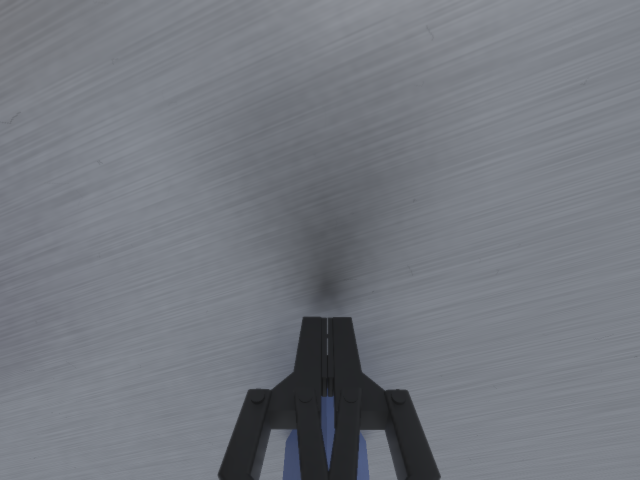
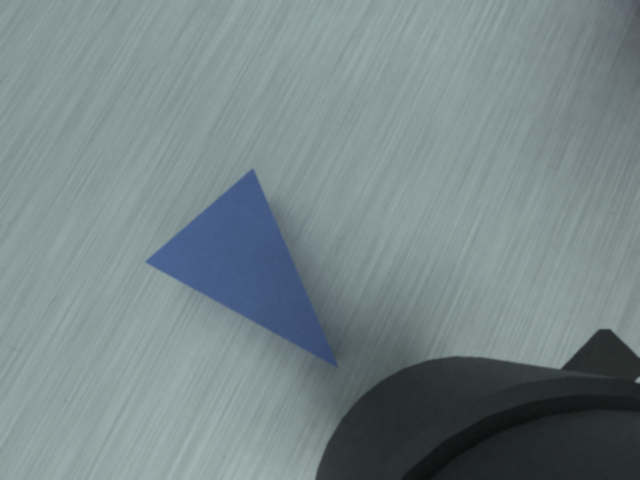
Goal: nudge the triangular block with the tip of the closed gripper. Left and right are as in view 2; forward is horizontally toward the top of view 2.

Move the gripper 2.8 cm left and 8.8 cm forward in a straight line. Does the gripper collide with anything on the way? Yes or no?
Yes
